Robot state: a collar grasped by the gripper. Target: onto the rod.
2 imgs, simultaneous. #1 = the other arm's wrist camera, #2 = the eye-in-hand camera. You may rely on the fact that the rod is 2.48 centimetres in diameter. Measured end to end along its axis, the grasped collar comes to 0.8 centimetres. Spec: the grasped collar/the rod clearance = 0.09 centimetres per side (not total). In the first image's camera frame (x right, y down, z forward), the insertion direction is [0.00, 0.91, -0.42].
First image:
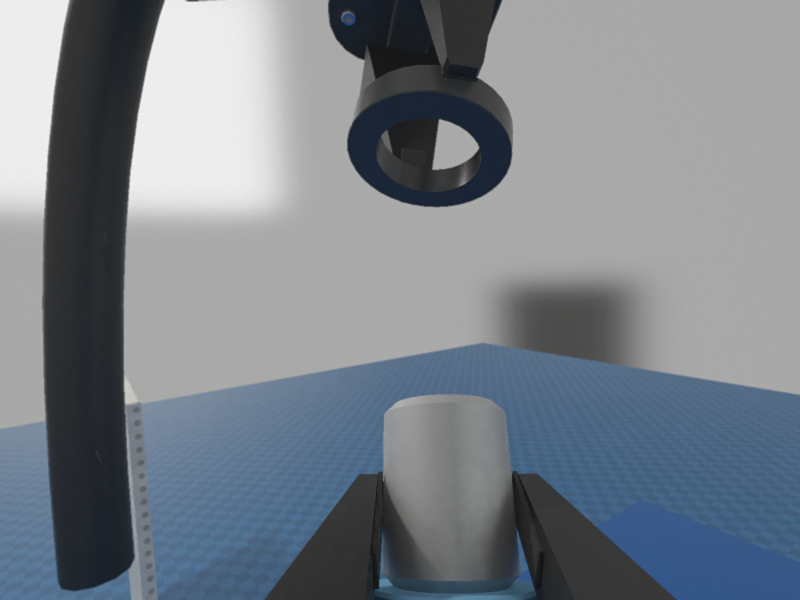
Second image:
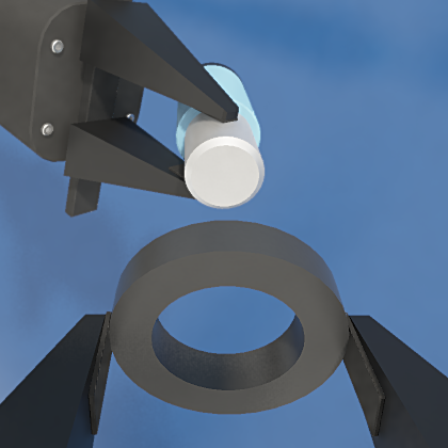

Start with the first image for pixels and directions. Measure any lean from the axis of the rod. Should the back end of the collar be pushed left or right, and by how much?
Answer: Left, 7°

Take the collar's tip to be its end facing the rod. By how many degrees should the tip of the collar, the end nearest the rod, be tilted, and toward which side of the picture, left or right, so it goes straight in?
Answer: 7° to the right
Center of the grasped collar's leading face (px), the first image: (427, 158)
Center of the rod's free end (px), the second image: (224, 176)
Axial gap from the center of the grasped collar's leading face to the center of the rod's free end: 61.3 mm
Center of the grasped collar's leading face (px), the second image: (225, 306)
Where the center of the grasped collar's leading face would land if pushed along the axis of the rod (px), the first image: (436, 400)
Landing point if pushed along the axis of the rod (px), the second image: (209, 168)
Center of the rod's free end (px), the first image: (443, 406)
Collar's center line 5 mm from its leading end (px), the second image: (226, 328)
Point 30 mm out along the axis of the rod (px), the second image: (234, 229)
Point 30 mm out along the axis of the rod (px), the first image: (438, 277)

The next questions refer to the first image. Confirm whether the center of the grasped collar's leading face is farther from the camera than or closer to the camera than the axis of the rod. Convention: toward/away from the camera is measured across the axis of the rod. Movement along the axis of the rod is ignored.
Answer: Closer

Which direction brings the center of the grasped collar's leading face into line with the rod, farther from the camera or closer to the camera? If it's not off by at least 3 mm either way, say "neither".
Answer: Farther
